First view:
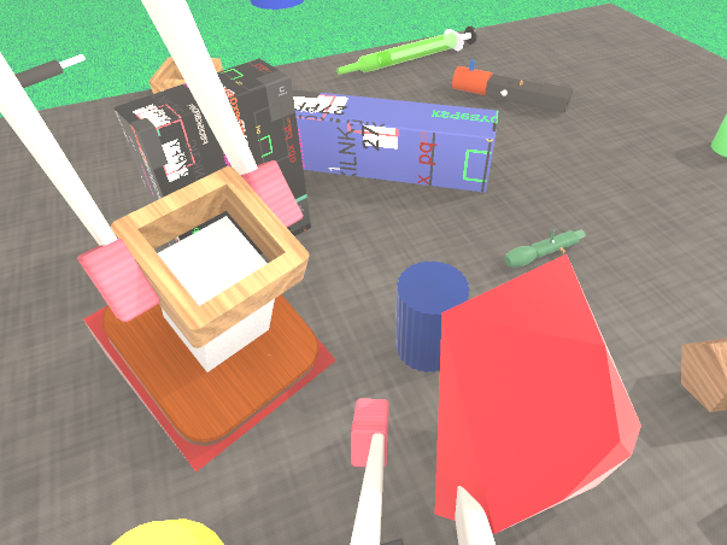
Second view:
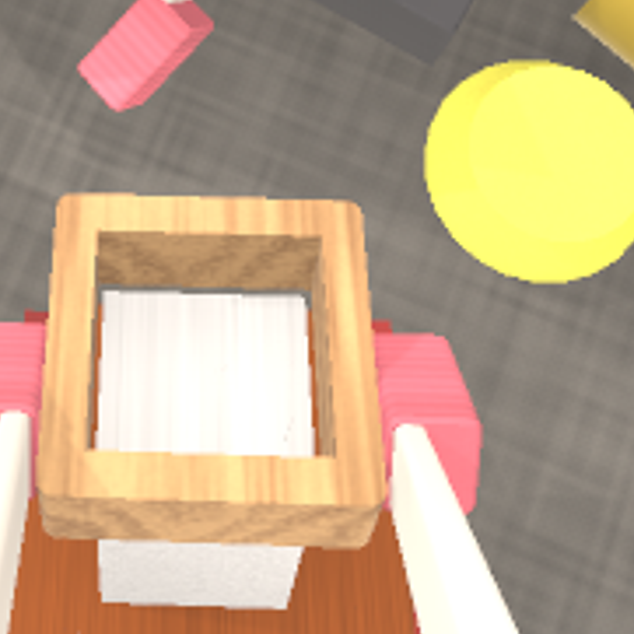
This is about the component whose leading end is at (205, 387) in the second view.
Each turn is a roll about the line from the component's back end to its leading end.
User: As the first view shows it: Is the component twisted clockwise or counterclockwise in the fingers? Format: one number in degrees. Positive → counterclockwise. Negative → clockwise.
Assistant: 0
